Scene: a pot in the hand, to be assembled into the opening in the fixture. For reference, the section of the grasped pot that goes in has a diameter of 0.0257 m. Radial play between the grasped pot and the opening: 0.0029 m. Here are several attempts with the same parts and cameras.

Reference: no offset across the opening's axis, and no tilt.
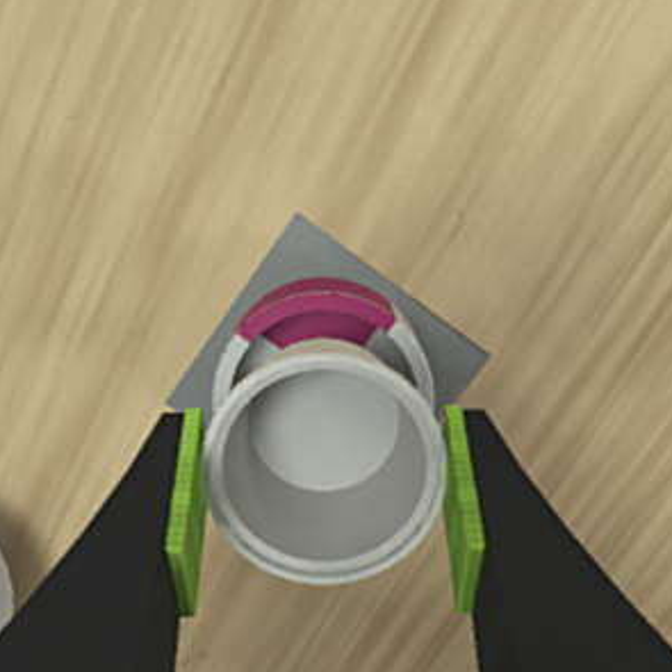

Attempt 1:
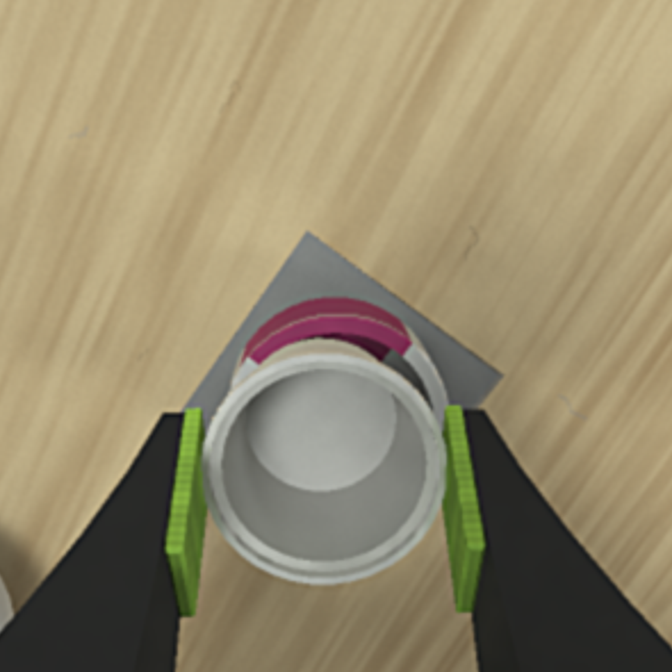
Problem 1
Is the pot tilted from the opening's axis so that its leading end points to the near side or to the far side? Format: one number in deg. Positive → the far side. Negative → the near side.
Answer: 0.0

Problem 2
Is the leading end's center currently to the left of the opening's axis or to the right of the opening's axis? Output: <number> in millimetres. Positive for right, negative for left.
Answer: -2.5

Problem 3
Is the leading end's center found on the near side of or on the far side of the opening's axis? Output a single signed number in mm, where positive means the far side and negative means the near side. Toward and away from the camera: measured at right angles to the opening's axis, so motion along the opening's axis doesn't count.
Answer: -2.8

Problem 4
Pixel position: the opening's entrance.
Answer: [337, 429]

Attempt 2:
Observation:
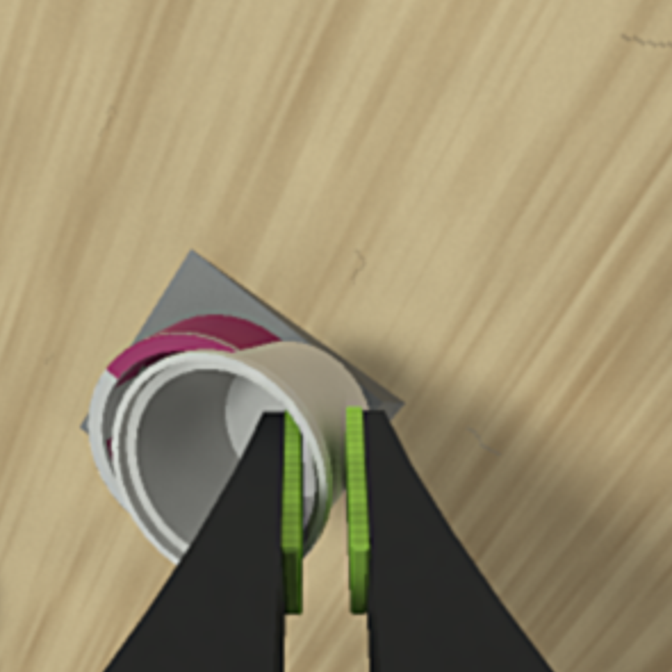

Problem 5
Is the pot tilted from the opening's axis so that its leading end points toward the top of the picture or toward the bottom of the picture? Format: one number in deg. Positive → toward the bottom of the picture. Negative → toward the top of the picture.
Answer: 0.2

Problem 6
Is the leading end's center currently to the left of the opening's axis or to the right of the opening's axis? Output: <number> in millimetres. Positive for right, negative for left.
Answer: 18.9

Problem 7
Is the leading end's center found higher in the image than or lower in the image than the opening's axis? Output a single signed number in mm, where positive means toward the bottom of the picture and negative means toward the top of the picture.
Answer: -5.8

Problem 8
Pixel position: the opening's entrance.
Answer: [189, 444]

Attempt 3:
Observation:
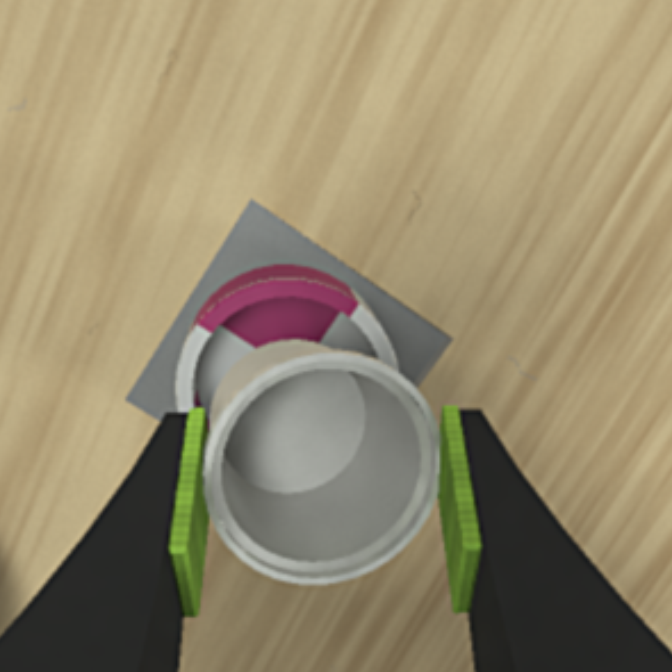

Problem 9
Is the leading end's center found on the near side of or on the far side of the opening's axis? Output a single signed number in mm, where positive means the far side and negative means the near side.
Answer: 2.4

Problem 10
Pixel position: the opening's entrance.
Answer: [289, 393]

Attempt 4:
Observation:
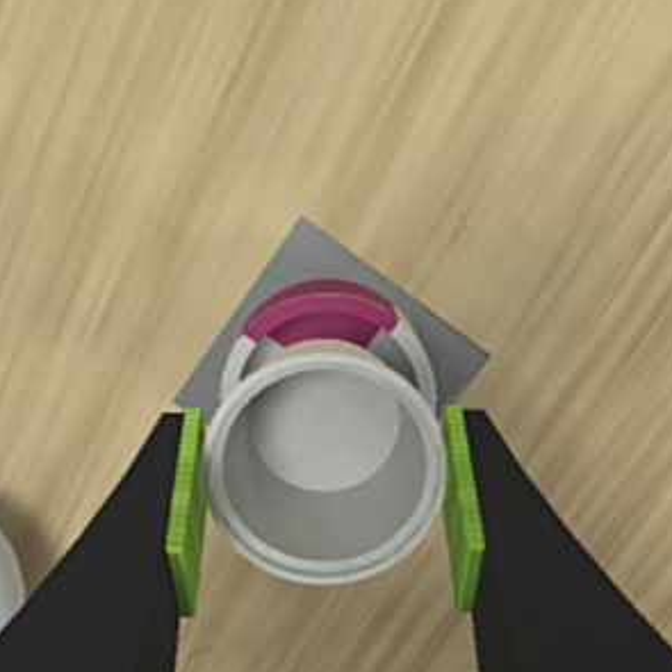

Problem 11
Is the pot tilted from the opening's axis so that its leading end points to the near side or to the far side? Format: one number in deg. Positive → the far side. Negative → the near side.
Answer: 0.2

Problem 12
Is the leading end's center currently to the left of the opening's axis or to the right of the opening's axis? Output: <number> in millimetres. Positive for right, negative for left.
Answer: -0.7

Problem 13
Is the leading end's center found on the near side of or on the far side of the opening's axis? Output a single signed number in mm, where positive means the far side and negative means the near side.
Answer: -0.9

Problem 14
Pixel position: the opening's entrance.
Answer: [328, 403]

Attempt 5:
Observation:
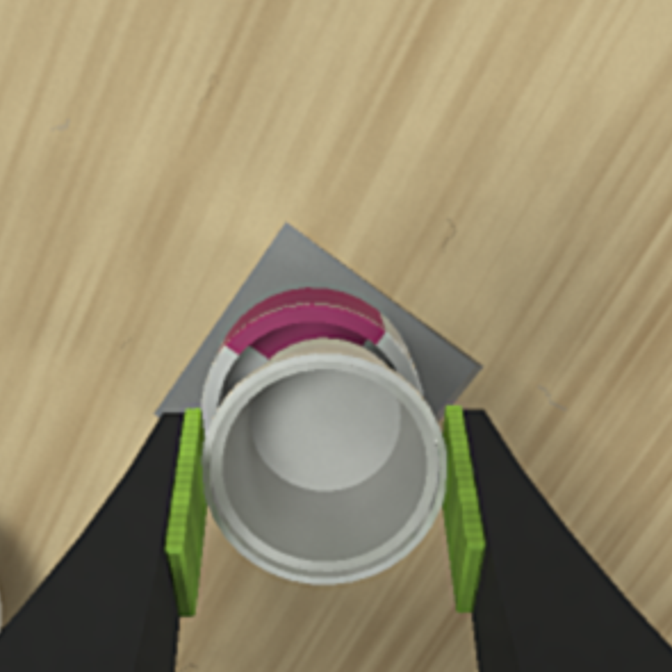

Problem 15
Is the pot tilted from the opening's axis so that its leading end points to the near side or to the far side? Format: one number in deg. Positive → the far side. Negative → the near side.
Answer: 0.0

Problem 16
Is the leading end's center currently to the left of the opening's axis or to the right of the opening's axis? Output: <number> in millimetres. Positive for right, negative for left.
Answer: 2.0

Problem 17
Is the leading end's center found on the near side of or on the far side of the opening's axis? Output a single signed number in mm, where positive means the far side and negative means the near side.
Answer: -1.5

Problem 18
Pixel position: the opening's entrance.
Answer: [313, 417]

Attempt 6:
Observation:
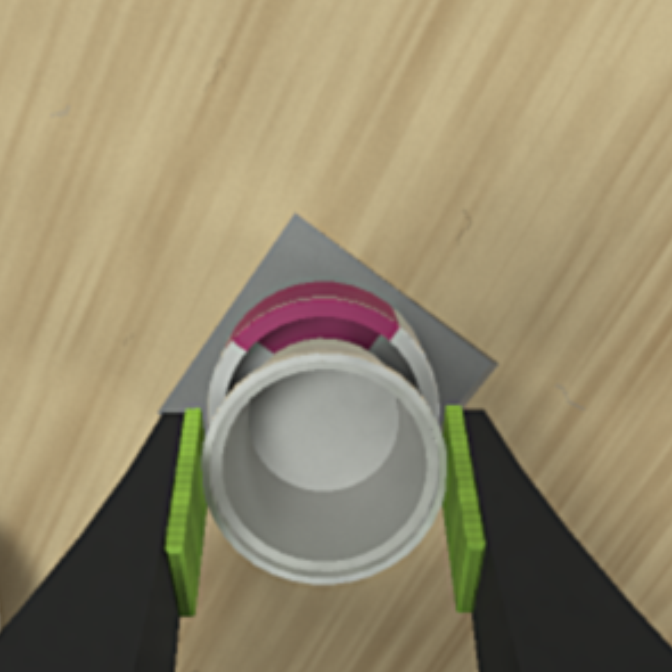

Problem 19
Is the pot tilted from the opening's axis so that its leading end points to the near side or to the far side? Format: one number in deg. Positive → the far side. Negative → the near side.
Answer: 0.0

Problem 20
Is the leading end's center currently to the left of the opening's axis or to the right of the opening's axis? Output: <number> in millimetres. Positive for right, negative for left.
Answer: 0.0

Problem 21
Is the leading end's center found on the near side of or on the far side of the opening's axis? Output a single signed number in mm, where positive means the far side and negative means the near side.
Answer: 0.4

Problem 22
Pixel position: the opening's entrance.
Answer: [323, 416]
